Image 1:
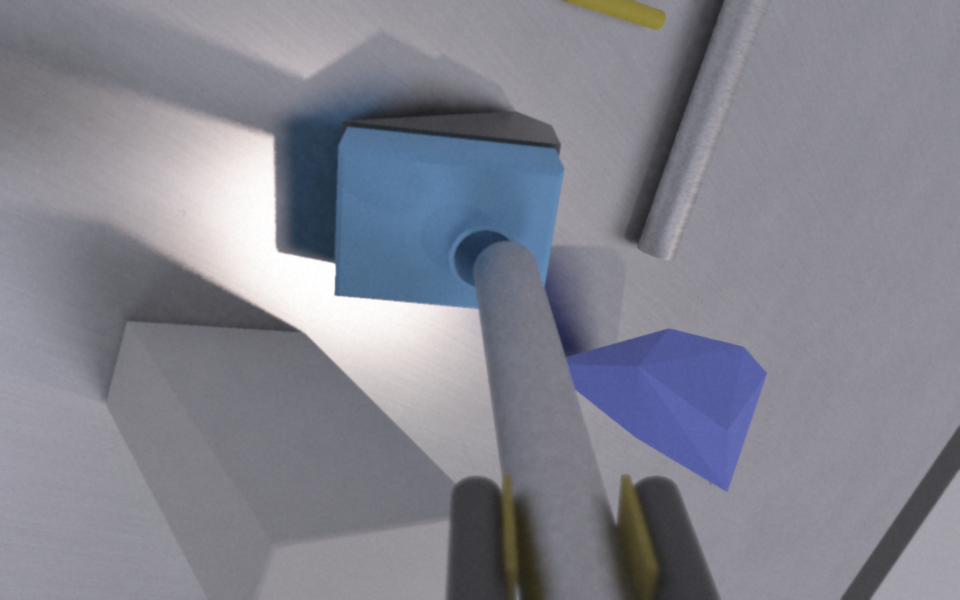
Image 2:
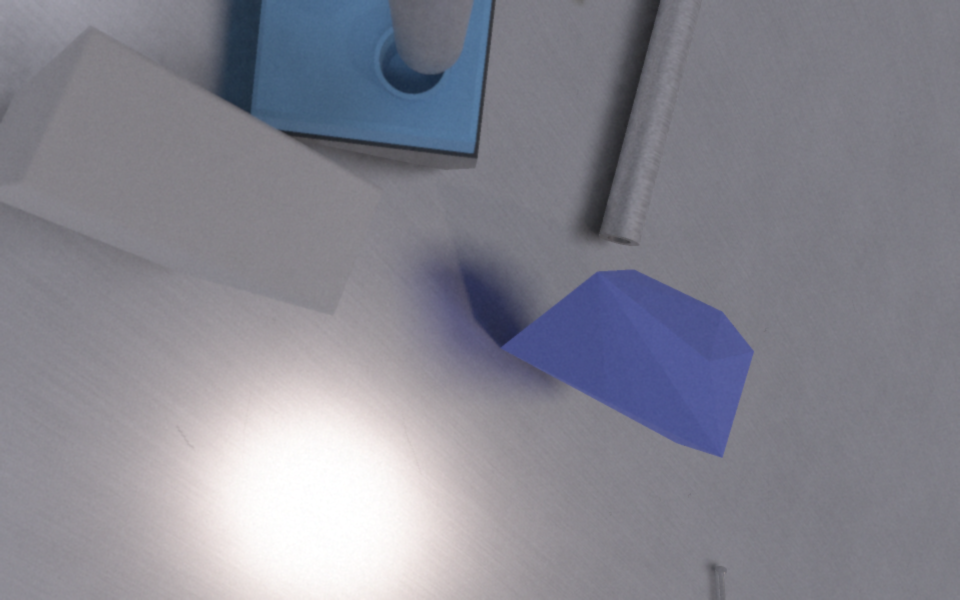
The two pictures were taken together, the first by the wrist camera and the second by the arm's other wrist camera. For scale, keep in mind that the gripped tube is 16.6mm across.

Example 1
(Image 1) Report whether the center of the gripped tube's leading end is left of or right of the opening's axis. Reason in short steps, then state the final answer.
Tip at [505, 270], opening at [485, 259]
Gap along the axis ≈ 11.6 mm
Pushed straight in, it lands at [502, 252]
Its miss has a component of 17.9 px right
Scale that way ≈ 3.68 px/mm
Offset = 17.9 / 3.68 = 4.9 mm
Answer: right
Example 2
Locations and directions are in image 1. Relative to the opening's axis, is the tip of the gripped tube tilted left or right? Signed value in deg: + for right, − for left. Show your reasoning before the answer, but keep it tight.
Tip at [505, 270]
50 mm back along its center line: [530, 386]
If it were straight, that would be at [521, 374]
The difference has a component of 7.6 px right
At about 5.01 px/mm, that's 7.6 / 5.01 = 1.5 mm
Its back end leans asin(1.5 / 50) = 2° that way, so its tip points left
Answer: -2
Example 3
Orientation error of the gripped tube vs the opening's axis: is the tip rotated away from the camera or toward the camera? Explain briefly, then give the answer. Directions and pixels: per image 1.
Tip at [505, 270]
50 mm back along its center line: [530, 386]
If it were straight, that would be at [521, 374]
The difference has a component of 13.0 px away from the camera
At about 4.22 px/mm, that's 13.0 / 4.22 = 3.1 mm
Its back end leans asin(3.1 / 50) = 4° that way, so its tip points toward the camera
Answer: toward
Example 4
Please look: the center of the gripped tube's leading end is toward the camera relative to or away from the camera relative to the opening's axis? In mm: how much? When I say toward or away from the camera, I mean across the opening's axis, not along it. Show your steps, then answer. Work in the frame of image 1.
Image 1: tip at [505, 270], opening at [485, 259]
Image 2: tip at [429, 39], opening at [412, 60]
Let g be the gap along the axis, d the offset away from image 1's camera, and s the offset to the right in image 1
s ≈ 4.9 mm
In image 1 it looks 3.2 mm out along the axis: 0.4 g + 0.91 d - 0.03 s = 3.2
In image 2 it looks 4.0 mm out along the axis: 0.26 g - 0.96 d - 0.07 s = 4.0
Solving: g = 11.5 mm, d = -1.4 mm
Answer: toward, 1.4 mm
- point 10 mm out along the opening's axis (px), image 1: [487, 275]
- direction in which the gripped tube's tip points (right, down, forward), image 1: [-0.07, -0.50, 0.86]
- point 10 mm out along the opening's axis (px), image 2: [410, 49]
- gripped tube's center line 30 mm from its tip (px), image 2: [430, 4]
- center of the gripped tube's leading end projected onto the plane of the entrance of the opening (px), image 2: [430, 52]
